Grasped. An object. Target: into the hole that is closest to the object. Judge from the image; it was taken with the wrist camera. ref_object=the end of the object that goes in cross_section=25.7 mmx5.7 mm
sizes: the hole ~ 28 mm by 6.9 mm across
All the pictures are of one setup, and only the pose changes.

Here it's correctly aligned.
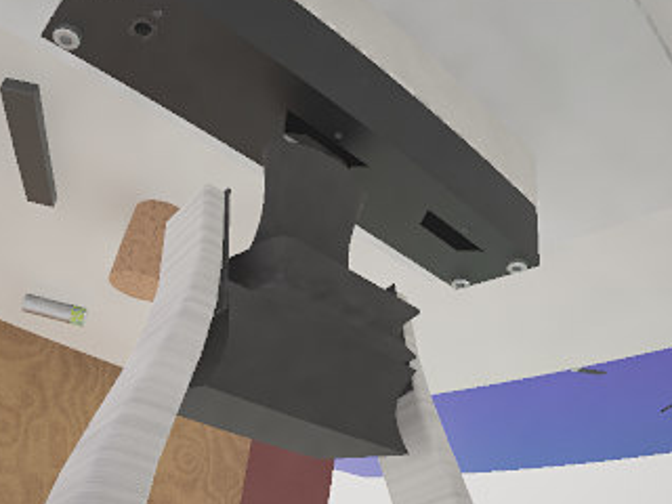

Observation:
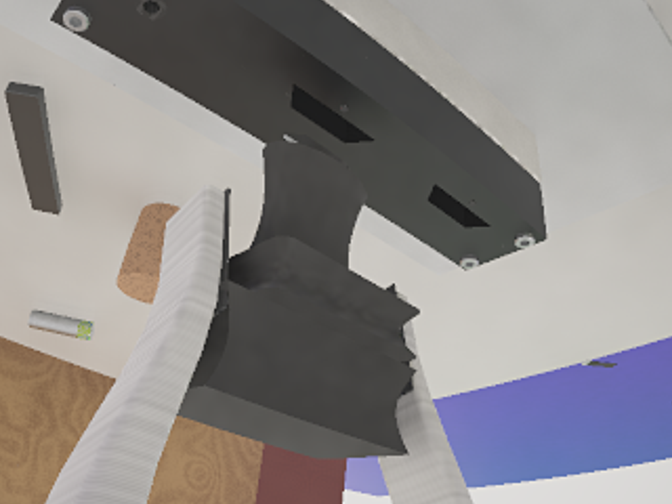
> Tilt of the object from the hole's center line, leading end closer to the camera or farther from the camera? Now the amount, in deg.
2° closer

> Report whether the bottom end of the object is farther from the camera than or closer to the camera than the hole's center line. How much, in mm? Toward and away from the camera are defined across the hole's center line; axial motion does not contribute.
2 mm farther

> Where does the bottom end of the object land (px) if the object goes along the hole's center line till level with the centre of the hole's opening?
[323, 123]

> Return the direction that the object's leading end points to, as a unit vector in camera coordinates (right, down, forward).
[0.16, -0.88, 0.44]
